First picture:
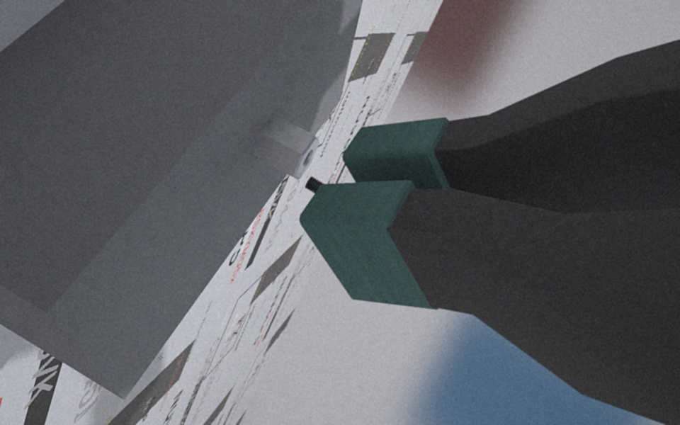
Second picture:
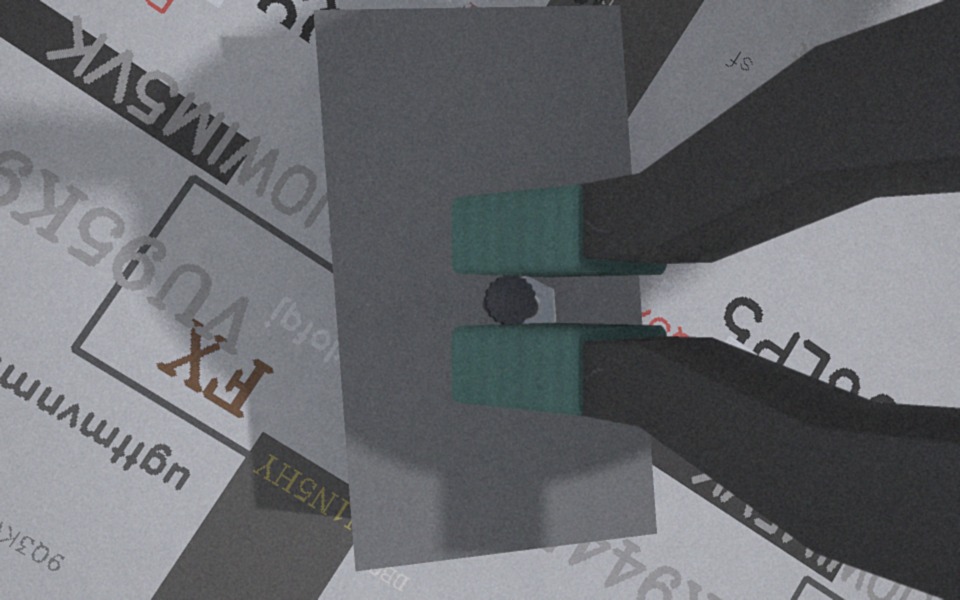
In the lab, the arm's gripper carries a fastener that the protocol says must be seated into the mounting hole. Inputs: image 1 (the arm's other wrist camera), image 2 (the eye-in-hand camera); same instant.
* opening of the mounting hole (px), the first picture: (307, 159)
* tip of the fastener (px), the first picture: (308, 182)
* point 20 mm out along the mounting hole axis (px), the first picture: (396, 206)
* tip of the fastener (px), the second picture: (491, 305)
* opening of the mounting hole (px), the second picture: (528, 307)
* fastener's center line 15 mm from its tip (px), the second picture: (509, 300)
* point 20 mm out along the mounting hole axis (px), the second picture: (560, 308)
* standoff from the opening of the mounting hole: 1.3 mm
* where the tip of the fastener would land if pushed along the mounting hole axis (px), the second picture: (489, 305)
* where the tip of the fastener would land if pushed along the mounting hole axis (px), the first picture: (302, 179)

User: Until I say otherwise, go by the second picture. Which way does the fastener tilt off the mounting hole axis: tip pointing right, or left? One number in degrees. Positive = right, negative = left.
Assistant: 0

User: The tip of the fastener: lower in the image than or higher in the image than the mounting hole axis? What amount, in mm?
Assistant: higher, 0.4 mm

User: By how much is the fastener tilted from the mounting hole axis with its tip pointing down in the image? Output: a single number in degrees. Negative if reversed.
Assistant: 3

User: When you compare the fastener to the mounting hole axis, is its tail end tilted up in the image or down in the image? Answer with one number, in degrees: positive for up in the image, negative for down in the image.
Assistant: 3

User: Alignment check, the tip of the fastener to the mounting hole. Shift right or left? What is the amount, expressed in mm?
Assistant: right, 6.4 mm
